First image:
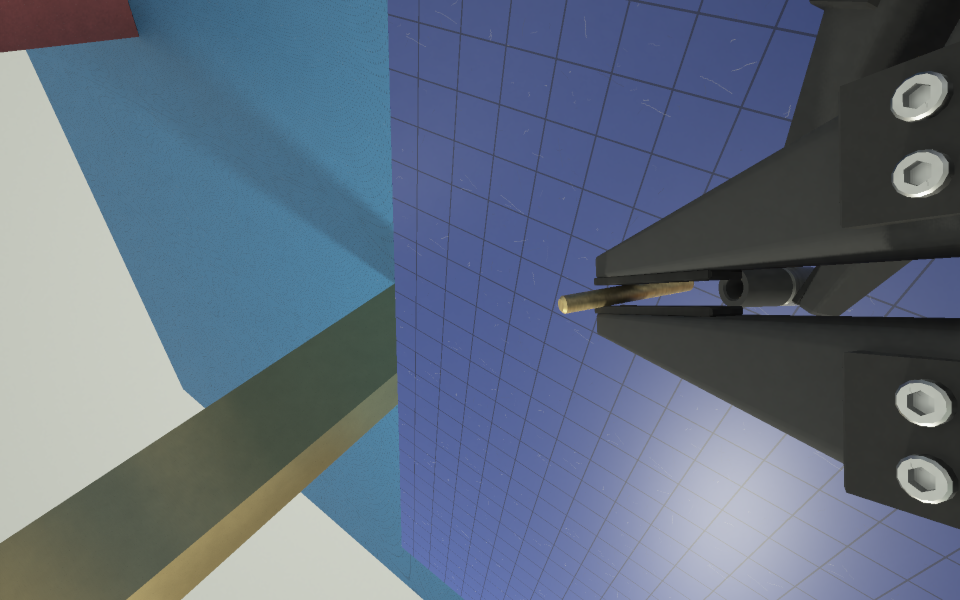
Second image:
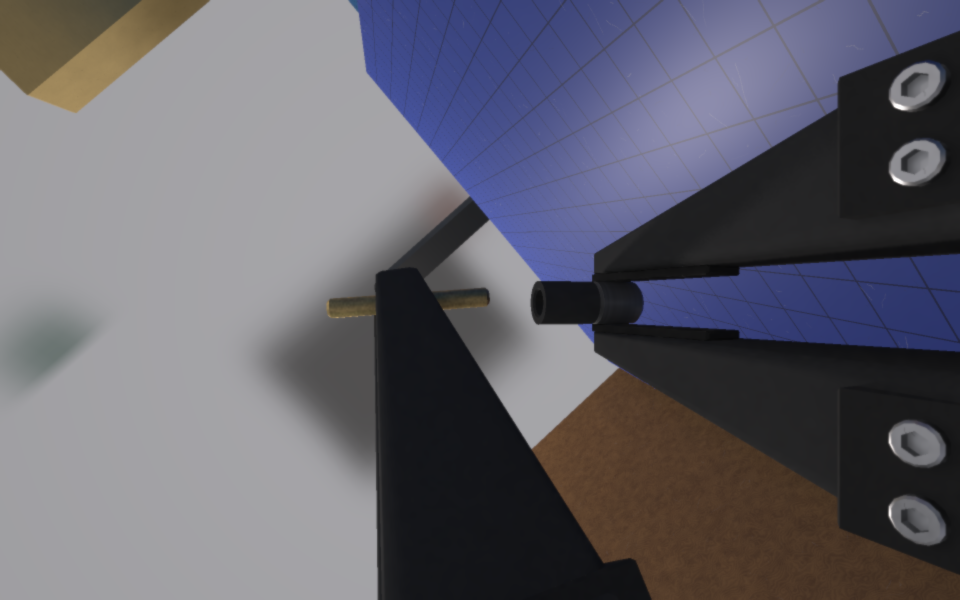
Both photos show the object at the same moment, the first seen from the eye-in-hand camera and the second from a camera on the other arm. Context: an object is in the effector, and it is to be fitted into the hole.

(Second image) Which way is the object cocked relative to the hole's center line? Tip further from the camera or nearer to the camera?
Nearer
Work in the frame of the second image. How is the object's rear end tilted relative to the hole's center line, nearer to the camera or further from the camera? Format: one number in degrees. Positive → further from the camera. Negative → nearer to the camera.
7
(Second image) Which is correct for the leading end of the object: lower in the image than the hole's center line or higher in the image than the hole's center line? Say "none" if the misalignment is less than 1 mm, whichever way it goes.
Higher
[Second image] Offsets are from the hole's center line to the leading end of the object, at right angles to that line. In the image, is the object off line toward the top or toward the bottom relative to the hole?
Toward the top
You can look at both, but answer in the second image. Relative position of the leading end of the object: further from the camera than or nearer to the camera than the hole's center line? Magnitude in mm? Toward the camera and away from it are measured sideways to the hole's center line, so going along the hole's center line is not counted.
Nearer, 1 mm
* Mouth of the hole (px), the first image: (732,287)
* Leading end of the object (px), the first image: (690,281)
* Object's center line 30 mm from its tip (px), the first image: (589,299)
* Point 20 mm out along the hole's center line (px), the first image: (669,288)
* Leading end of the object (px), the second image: (488,296)
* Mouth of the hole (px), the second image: (537,302)
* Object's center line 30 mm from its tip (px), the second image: (363,305)
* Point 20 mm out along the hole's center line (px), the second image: (460,302)
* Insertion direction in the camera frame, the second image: [0.97, 0.00, 0.24]
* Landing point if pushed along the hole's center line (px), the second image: (539,296)
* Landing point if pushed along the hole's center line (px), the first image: (731,281)
